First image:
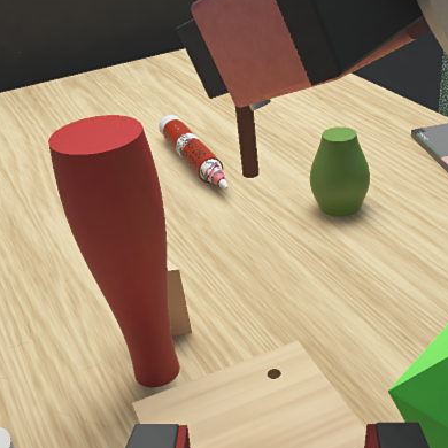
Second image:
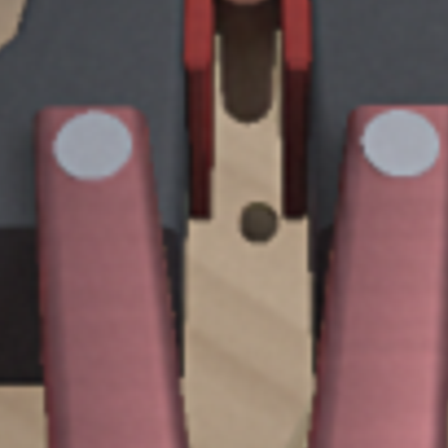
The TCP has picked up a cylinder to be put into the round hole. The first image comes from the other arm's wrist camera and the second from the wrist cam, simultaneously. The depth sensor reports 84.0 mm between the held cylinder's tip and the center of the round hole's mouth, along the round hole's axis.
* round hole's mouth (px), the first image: [274, 373]
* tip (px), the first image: [250, 173]
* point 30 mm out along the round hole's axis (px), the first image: [267, 311]
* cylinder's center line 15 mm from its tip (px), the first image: [245, 124]
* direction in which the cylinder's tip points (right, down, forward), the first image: [0.06, 0.77, 0.64]
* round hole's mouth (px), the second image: [258, 222]
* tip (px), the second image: [247, 96]
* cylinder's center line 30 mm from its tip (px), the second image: [246, 20]
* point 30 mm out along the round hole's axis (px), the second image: [265, 181]
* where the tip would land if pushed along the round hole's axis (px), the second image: [232, 238]
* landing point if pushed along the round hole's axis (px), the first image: [273, 381]

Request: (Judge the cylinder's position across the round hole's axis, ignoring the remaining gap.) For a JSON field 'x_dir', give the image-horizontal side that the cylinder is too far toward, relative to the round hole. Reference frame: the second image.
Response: left

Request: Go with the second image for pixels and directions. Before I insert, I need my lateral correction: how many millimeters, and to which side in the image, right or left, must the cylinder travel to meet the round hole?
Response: 3 mm, right

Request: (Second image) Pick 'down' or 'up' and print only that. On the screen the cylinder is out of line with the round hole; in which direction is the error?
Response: down

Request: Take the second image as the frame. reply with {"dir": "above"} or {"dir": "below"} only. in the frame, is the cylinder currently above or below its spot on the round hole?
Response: {"dir": "below"}
